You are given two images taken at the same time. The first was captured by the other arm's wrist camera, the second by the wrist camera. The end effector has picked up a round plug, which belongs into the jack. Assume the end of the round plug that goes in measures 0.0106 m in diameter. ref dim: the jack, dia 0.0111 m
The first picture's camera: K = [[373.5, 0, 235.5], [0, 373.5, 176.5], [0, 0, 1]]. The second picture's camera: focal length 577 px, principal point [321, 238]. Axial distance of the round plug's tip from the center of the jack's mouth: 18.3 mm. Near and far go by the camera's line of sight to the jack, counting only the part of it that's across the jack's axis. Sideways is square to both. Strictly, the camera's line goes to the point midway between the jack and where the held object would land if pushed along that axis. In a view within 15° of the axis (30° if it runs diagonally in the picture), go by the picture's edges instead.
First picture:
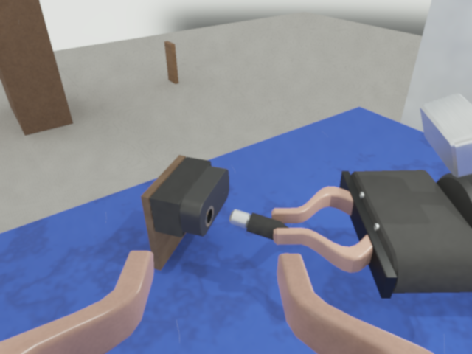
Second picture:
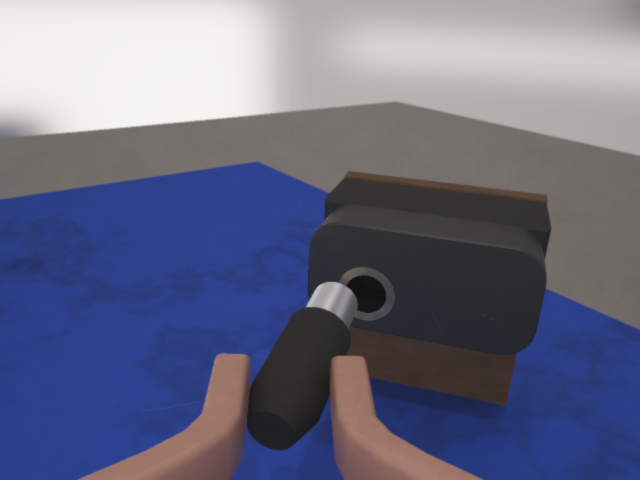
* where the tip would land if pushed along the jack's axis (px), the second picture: [355, 266]
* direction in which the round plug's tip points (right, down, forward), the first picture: [-0.93, -0.29, 0.21]
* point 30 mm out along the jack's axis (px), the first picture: [248, 224]
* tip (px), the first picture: [231, 215]
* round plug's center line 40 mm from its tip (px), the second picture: [274, 424]

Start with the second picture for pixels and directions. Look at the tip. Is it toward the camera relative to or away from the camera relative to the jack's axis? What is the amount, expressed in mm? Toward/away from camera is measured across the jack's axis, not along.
toward, 6.0 mm

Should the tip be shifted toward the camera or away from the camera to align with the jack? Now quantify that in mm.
away, 6.0 mm
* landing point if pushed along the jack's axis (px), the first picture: [207, 210]
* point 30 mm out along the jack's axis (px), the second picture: [335, 354]
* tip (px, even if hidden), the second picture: [337, 297]
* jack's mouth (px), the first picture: [209, 216]
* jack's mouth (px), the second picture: [365, 294]
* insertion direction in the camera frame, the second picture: [0.29, -0.36, 0.89]
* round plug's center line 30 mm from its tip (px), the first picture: [271, 229]

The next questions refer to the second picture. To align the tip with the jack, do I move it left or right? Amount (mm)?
right, 5.8 mm

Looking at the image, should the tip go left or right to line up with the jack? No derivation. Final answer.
right

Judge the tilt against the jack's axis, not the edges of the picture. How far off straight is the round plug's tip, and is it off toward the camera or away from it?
7°, toward the camera

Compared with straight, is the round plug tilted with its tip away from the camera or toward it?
It's tilted with its tip toward the camera.

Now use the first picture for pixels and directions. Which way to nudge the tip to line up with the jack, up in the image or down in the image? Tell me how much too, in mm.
down, 3.6 mm

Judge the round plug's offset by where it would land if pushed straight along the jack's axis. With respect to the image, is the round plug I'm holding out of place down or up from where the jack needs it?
up
